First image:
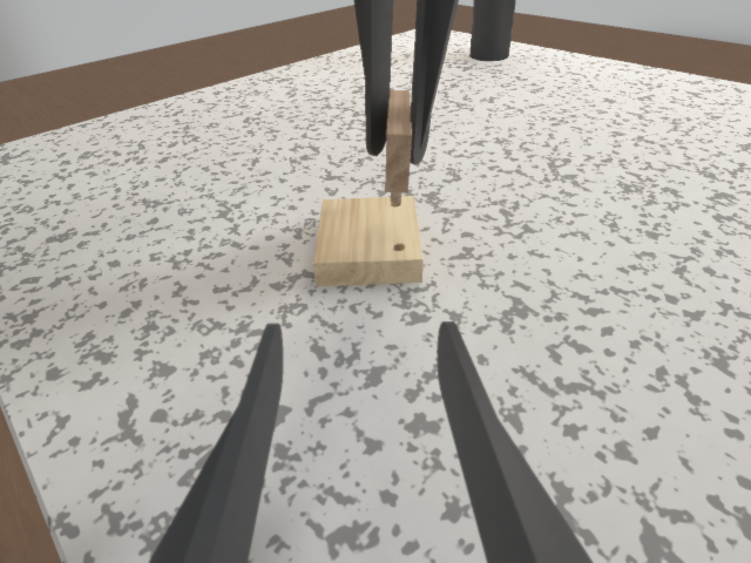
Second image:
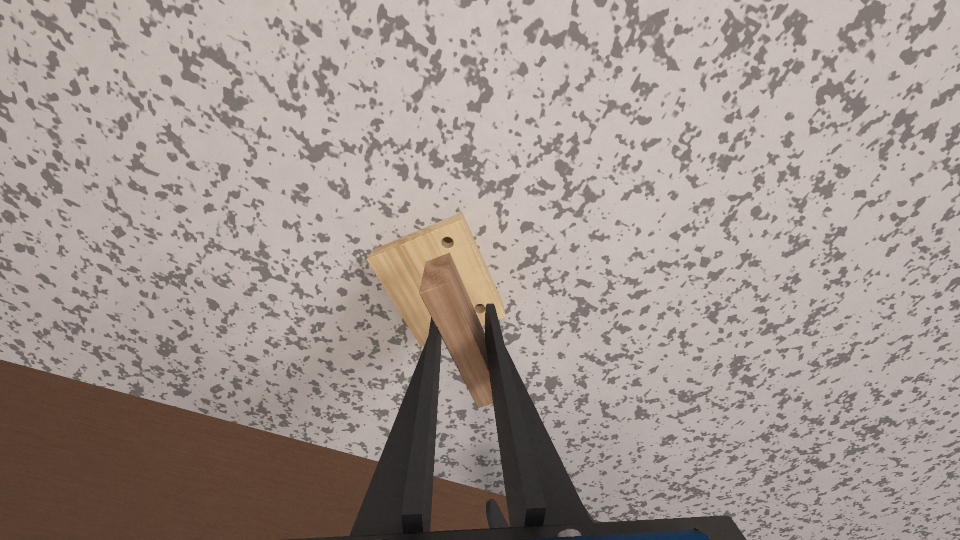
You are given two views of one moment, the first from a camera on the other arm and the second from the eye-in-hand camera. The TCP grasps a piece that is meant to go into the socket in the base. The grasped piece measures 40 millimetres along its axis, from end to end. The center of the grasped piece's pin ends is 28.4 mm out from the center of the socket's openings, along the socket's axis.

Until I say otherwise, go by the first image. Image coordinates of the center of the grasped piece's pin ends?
(396, 180)
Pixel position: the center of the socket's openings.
(396, 224)
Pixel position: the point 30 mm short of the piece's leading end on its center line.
(398, 128)
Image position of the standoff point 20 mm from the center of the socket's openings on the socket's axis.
(396, 194)
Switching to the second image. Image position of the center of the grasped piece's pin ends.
(462, 302)
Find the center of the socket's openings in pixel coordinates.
(464, 277)
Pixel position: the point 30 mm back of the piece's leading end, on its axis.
(464, 337)
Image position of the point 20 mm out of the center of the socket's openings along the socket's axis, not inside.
(463, 294)
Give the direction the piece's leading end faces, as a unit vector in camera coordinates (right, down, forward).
[-0.06, -0.41, 0.91]
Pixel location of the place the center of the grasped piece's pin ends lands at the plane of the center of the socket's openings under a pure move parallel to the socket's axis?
(464, 277)
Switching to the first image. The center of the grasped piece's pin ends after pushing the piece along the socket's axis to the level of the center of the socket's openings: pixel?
(396, 223)
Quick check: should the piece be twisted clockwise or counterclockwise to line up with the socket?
counterclockwise
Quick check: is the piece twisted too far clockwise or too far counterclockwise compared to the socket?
clockwise
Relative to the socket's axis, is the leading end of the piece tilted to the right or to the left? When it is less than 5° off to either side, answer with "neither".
neither
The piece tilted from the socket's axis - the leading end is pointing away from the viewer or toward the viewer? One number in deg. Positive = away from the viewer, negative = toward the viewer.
0
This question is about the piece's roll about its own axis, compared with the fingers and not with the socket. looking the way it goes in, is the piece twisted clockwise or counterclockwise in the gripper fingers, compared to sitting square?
counterclockwise
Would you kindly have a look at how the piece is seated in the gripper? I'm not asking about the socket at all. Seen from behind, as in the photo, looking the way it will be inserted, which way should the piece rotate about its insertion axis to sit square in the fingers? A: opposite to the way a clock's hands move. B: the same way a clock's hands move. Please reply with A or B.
B
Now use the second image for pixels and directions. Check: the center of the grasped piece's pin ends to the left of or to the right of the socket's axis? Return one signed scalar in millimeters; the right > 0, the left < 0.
-0.2
